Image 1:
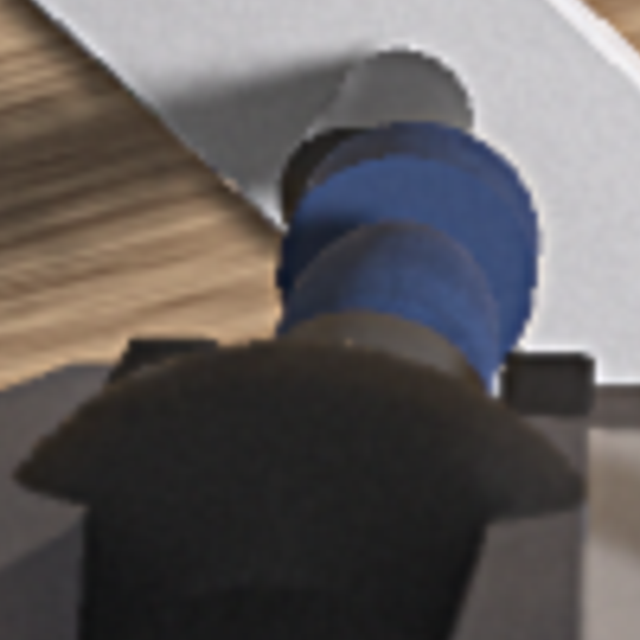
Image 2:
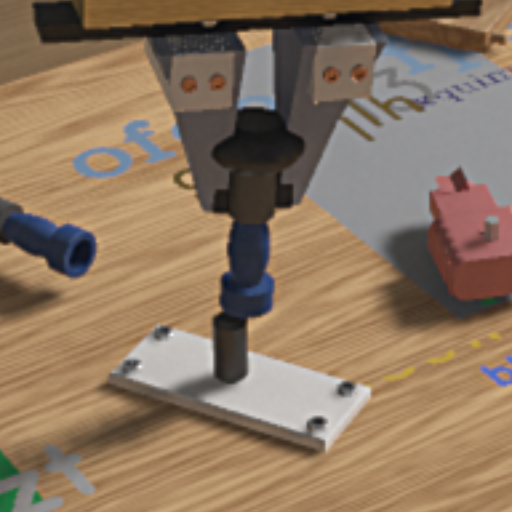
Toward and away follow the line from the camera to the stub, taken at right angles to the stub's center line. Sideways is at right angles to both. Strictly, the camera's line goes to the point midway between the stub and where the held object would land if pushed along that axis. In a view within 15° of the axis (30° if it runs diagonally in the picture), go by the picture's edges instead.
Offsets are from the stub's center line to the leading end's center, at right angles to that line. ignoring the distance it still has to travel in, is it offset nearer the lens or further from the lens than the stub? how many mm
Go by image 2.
further from the lens, 0.9 mm

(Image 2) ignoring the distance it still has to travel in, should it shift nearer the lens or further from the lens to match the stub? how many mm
nearer the lens, 0.9 mm

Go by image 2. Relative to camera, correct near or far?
Near

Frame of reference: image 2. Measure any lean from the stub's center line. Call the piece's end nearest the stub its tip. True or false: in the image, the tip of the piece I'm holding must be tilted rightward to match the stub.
True

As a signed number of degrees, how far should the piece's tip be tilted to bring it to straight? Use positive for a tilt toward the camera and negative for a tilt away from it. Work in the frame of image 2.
-3.0°

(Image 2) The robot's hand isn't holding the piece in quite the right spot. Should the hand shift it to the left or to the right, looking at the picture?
It should shift it to the left.

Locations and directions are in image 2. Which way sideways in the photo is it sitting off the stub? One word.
right

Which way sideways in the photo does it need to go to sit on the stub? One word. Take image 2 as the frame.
left
